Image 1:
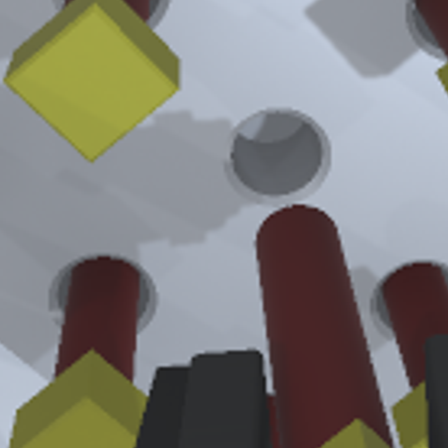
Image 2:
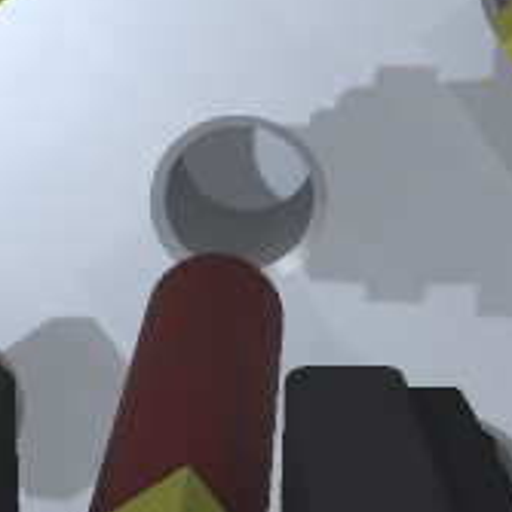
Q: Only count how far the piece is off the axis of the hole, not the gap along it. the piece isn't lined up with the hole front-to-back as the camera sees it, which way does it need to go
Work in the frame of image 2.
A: forward, toward the camera
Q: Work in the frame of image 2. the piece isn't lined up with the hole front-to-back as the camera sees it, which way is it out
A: back, away from the camera
